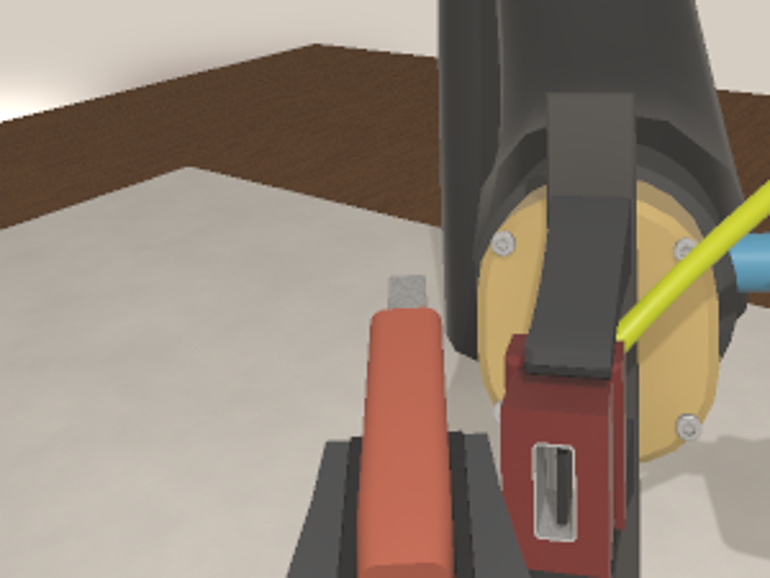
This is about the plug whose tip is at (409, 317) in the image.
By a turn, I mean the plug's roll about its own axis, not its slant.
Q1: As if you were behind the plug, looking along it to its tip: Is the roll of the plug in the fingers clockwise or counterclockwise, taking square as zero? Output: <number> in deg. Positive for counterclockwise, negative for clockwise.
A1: 0.0

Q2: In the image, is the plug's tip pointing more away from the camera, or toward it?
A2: Away
